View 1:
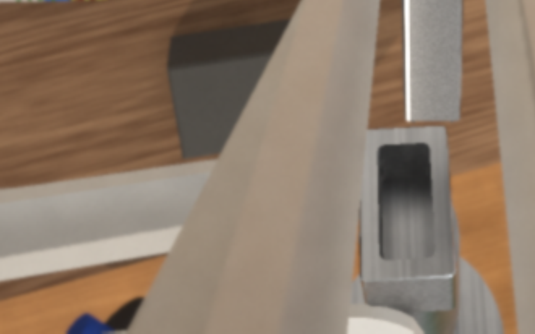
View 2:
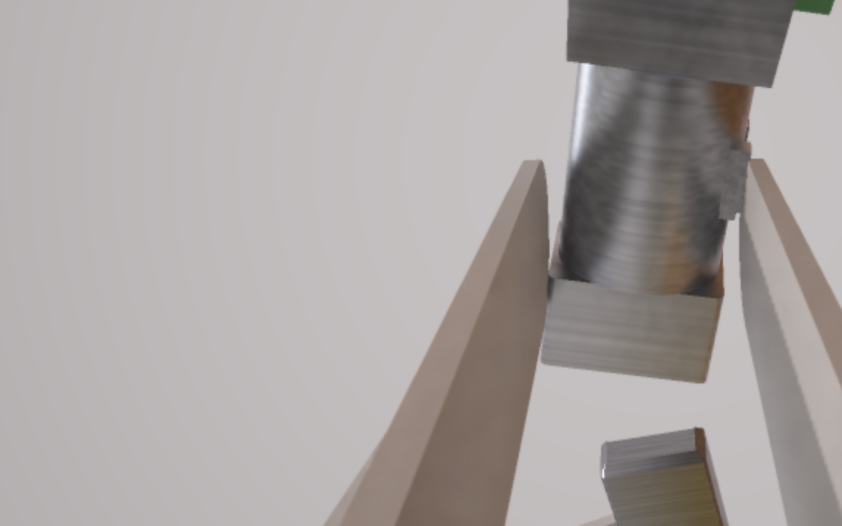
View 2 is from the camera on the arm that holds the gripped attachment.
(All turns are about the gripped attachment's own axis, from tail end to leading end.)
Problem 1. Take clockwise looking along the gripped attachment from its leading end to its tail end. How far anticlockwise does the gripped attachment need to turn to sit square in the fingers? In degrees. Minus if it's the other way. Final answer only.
-2.6
